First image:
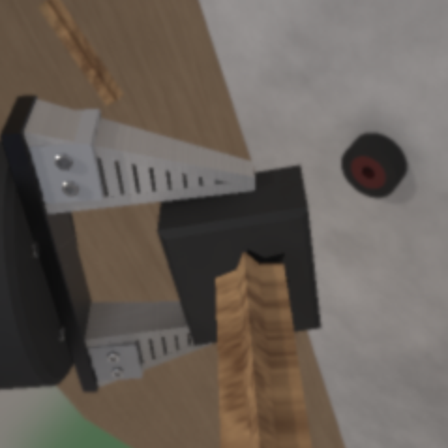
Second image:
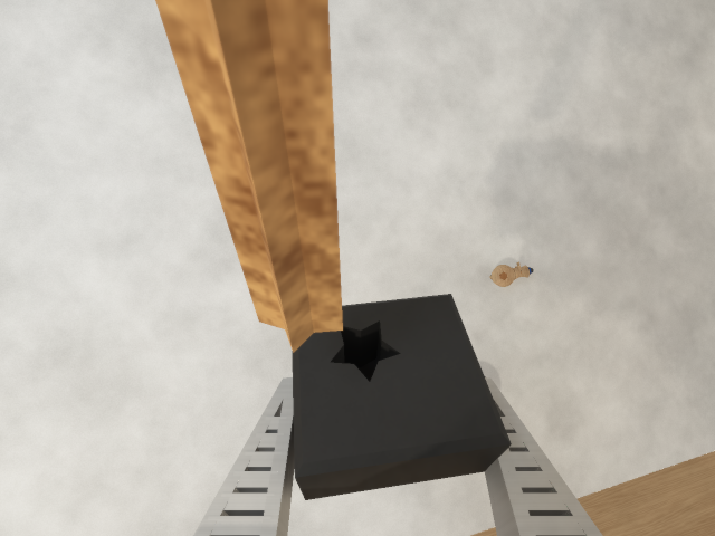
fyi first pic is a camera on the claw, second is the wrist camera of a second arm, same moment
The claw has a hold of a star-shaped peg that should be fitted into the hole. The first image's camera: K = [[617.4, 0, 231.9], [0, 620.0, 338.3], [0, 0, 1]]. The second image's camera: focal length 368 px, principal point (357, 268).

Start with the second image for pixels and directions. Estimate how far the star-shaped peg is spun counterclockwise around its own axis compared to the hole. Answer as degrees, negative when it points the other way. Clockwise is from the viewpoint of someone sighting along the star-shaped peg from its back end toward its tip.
-15

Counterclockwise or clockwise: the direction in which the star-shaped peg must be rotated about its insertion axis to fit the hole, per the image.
counterclockwise

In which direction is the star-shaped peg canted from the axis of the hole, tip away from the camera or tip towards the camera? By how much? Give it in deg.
Towards, 1 degree

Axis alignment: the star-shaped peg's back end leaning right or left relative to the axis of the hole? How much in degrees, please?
0 degrees

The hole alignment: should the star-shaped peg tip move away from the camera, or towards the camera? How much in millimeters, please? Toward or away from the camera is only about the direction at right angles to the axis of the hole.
Away, 2.2 mm

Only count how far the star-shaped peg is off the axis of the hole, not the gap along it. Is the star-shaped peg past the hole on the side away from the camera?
No
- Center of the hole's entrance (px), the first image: (261, 271)
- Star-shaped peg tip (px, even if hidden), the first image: (251, 277)
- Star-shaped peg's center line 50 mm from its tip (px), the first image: (266, 433)
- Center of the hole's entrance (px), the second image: (363, 347)
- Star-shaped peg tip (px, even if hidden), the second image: (304, 317)
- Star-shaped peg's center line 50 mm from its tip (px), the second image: (261, 64)
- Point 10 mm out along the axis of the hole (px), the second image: (364, 326)
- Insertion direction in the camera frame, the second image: [-0.01, 0.68, 0.74]
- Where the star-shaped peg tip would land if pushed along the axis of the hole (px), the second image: (311, 359)
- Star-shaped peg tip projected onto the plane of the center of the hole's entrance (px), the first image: (249, 235)
